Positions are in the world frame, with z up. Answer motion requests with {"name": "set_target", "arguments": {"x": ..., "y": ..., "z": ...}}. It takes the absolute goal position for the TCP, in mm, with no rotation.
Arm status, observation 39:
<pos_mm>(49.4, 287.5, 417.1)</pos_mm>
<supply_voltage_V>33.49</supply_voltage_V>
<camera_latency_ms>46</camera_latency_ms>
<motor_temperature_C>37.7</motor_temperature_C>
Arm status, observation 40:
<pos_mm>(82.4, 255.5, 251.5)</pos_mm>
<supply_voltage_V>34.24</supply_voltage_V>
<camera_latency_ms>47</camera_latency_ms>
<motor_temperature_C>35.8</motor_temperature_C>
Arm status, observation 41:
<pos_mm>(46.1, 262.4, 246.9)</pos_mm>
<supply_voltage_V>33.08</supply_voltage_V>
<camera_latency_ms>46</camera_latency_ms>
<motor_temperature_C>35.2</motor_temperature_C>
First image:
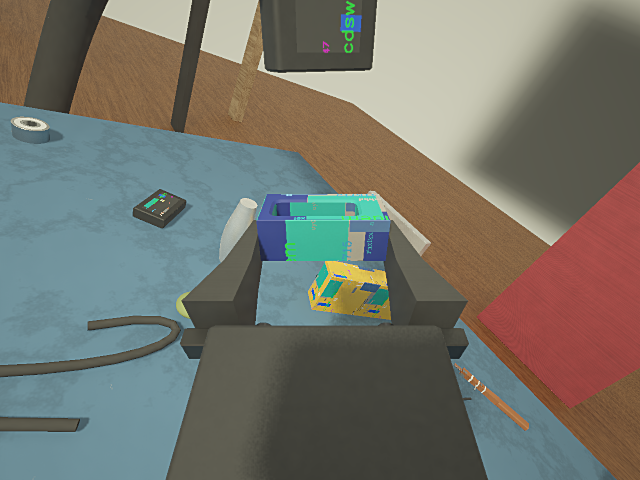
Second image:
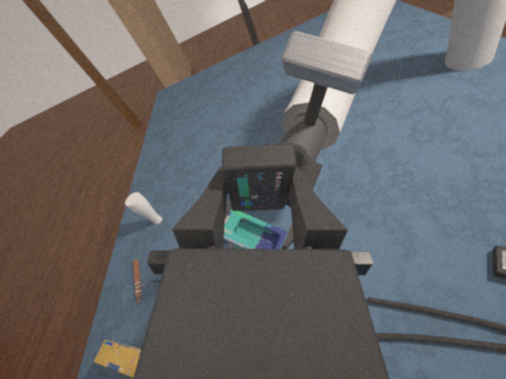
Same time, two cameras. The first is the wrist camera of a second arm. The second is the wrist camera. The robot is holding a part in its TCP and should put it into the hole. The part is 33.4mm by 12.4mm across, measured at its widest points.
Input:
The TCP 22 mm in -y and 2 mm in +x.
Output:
{"name": "set_target", "arguments": {"x": 48.1, "y": 240.4, "z": 246.9}}
